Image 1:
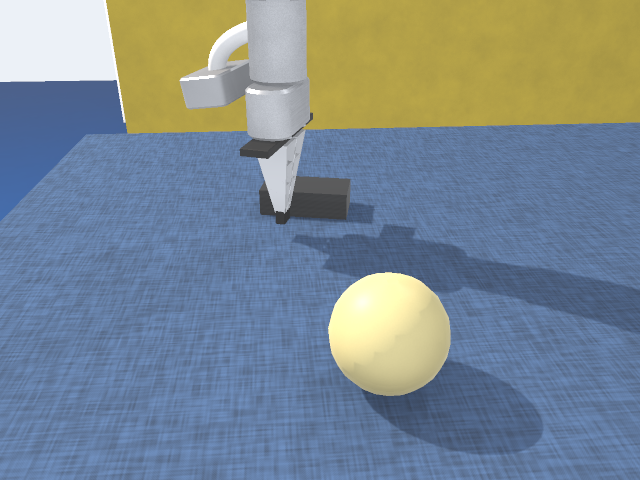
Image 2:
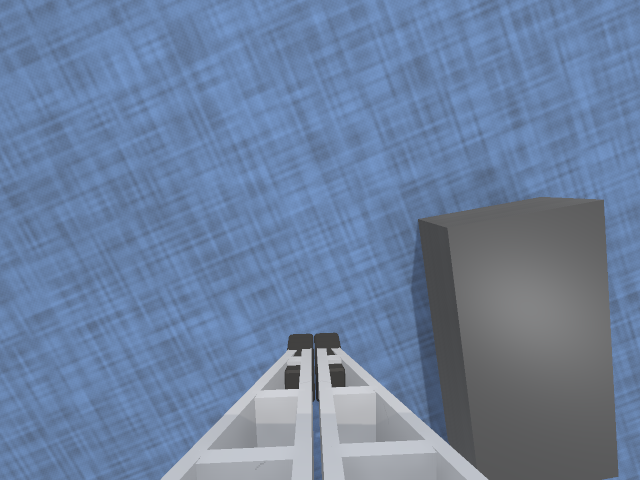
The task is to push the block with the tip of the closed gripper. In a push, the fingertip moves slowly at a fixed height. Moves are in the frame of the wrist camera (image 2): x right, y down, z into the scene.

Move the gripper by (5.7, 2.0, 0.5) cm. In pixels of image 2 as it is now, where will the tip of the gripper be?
(501, 405)

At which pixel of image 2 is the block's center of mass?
(512, 340)

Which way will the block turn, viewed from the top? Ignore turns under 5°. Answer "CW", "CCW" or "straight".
CCW
